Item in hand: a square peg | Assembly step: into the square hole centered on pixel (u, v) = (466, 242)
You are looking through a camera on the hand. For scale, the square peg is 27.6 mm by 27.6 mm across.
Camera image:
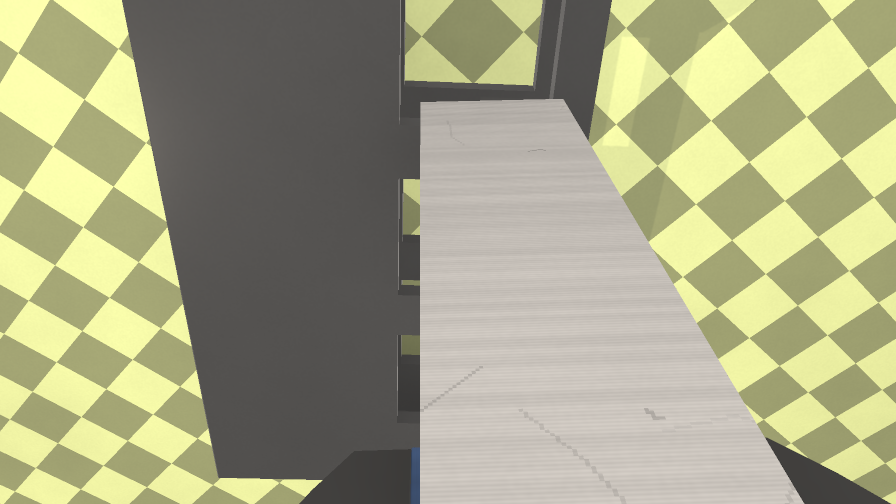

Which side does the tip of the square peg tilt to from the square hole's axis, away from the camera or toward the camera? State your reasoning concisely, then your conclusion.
If it were straight, the square peg would be seen about 26° from end-on
It's seen about 23° from end-on
Its tail end leans 26 - 23 = 3° toward the camera, so its tip points away from the camera
Final answer: away

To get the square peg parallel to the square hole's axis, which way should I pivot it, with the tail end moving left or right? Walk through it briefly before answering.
Tip at (490, 167)
50 mm back along its center line: (521, 305)
If it were straight, that would be at (513, 319)
The difference has a component of 9.7 px right
At about 7.12 px/mm, that's 9.7 / 7.12 = 1.4 mm
Its tail end leans asin(1.4 / 50) = 2° that way, so its tip points left
Final answer: left

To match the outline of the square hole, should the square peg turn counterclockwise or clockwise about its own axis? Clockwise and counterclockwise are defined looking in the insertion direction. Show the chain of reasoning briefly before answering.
Across its tip, its midline runs from (422, 168) to (558, 165)
Matched to the square hole, that would run from (422, 165) to (557, 168)
So it's rolled about 3° counterclockwise
Final answer: clockwise

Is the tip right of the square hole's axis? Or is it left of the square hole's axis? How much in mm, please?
right, 6.9 mm

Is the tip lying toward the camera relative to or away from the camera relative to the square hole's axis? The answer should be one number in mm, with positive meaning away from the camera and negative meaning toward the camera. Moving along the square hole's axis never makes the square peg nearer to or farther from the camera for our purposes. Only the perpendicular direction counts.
-22.7

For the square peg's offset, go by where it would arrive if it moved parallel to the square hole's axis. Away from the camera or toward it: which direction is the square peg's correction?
Away from the camera.

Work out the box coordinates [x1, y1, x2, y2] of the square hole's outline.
[397, 178, 541, 298]

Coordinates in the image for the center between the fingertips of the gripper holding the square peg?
(557, 470)

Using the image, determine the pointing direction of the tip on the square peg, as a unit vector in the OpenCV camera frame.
[-0.03, -0.50, 0.87]

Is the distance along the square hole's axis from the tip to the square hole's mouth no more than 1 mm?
no

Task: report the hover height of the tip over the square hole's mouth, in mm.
8.8 mm

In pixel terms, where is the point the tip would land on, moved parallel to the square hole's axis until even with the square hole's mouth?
(487, 149)

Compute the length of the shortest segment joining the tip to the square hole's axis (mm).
23.7 mm

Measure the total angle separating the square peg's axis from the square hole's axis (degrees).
3°
